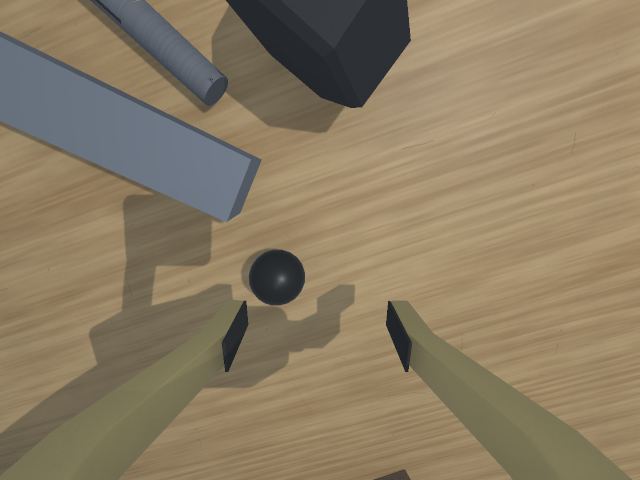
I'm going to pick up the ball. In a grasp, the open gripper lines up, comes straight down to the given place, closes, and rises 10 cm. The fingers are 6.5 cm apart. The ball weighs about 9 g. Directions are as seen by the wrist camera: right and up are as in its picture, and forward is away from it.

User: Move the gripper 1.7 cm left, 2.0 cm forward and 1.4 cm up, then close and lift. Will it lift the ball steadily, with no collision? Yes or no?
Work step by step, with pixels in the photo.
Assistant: Open fingertips: [227, 276] and [347, 277]
Their height above the table: 1.8 cm
Way in: clear.
The fingers overlap it by 1.3 cm from their tips.
Width at the pads: 2.9 cm
Once gripped, the pads press on it about 10° from head-on.
Weight: about 9 g
Center of mass: [277, 277], 0.1 cm horizontally from the middle of where it's gripped
The pads can hold that.
Answer: Yes
